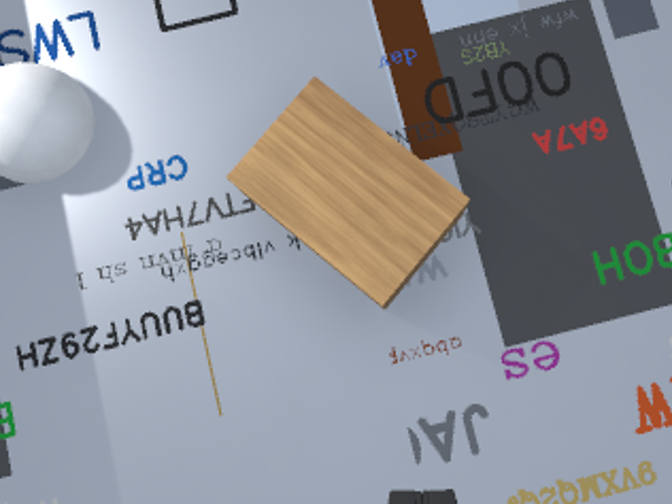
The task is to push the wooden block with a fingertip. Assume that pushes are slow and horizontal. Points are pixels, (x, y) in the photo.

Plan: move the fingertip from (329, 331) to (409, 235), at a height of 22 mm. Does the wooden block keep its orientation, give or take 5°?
No.
